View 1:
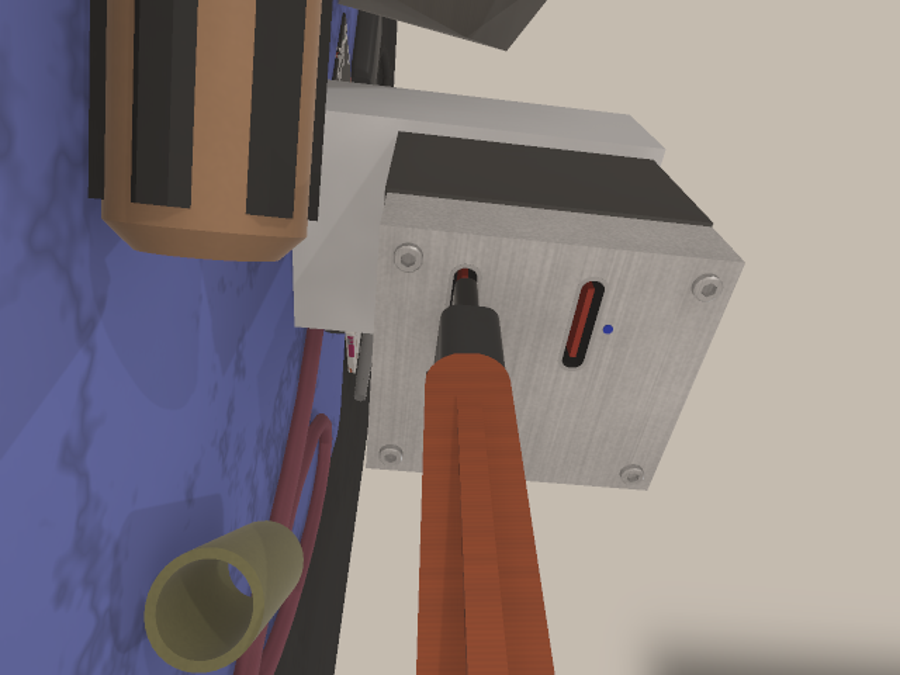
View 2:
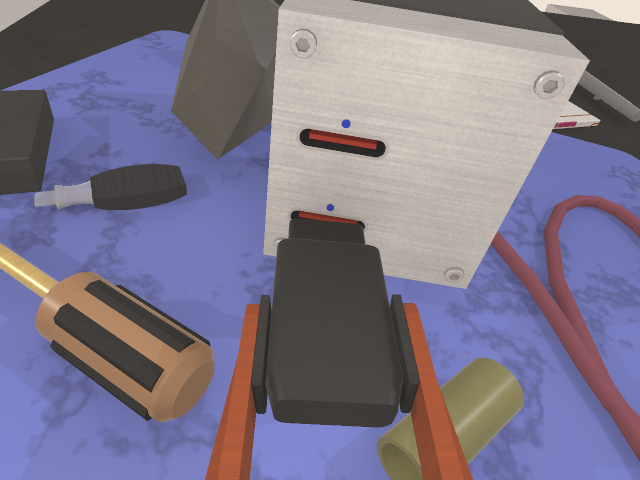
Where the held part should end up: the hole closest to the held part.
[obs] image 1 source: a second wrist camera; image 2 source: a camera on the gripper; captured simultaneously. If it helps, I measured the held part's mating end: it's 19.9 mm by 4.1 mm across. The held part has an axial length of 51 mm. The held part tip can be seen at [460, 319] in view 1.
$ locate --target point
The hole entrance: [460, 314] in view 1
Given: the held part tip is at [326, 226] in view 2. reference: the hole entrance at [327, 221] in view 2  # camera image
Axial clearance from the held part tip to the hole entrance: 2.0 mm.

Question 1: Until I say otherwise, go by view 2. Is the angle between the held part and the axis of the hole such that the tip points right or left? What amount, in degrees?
left, 7°

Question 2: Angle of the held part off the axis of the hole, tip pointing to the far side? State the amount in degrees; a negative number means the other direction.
1

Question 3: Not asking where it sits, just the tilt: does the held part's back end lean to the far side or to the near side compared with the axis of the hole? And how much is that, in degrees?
near side, 1°

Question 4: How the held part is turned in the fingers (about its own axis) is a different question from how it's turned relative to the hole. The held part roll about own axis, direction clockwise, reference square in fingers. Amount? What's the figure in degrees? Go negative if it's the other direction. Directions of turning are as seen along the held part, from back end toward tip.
7

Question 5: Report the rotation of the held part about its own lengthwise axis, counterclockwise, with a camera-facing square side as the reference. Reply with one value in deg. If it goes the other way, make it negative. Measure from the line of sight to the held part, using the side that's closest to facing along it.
-10

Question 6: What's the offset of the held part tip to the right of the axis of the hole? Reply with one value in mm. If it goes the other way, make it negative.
-0.2
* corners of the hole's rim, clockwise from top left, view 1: [454, 267], [479, 269], [464, 357], [442, 355]
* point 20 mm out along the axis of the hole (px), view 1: [462, 378]
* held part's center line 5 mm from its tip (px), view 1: [461, 336]
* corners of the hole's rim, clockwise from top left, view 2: [291, 209], [366, 221], [362, 234], [290, 221]
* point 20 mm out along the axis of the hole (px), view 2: [319, 275]
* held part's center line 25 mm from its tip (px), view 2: [329, 298]
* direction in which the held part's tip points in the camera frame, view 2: [-0.01, -0.65, 0.76]
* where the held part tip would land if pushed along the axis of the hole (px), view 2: [326, 221]
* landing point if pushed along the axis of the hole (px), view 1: [460, 314]

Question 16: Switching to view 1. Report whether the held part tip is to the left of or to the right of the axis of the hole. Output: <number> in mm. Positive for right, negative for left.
0.0
